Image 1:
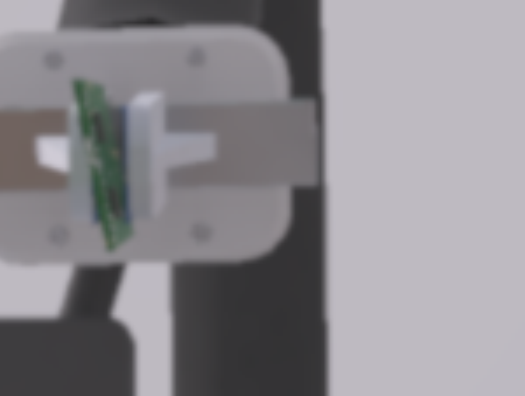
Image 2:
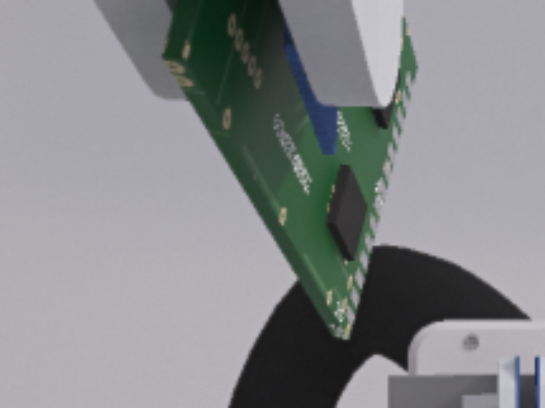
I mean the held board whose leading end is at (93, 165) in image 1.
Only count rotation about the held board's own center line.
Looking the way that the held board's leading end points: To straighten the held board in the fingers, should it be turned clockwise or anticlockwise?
anticlockwise
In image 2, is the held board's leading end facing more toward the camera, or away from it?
away
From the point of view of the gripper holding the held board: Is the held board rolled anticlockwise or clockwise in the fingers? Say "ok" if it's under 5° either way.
clockwise
